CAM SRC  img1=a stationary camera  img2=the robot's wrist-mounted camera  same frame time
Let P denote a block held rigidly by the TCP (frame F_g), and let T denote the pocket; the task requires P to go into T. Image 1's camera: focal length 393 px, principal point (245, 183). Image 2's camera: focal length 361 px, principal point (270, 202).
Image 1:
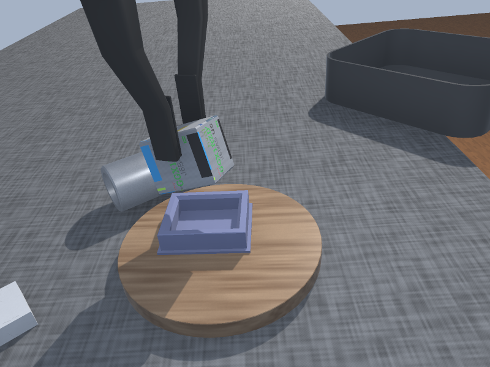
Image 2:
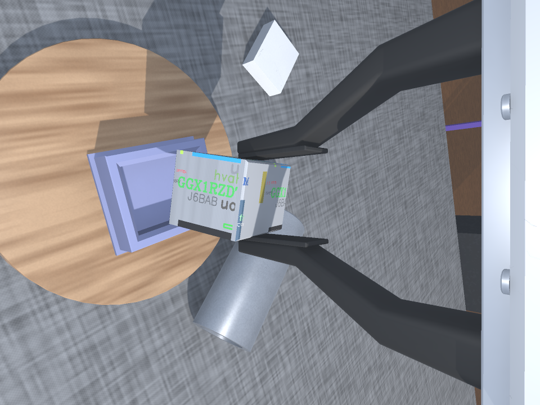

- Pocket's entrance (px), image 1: (205, 210)
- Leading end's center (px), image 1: (197, 180)
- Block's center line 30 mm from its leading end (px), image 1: (179, 130)
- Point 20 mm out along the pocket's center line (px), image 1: (200, 183)
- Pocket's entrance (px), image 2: (171, 190)
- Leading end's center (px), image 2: (201, 186)
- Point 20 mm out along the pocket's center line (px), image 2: (196, 189)
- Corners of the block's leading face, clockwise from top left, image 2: (176, 151), (228, 157), (221, 214), (169, 221)
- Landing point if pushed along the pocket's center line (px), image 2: (172, 187)
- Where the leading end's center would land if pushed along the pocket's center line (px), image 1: (203, 212)

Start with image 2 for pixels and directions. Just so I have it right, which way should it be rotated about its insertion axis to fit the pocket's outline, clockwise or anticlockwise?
Anticlockwise

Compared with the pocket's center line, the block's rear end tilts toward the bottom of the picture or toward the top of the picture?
Down

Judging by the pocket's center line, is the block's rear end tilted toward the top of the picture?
No

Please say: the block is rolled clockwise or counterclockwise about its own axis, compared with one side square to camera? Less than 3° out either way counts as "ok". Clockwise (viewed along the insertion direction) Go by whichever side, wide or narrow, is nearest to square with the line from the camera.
Counterclockwise

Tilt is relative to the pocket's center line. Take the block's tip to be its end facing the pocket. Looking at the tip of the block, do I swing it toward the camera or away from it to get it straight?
Away

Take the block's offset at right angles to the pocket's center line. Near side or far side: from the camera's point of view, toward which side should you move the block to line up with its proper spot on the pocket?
Near side
